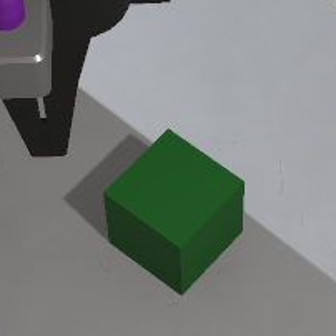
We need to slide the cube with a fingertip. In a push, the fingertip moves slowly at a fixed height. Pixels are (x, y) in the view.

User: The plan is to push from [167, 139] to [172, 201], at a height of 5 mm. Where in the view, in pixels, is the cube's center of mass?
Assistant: [175, 212]

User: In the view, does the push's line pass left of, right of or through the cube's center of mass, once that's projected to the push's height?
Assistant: Through it

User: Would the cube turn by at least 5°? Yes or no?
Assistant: No
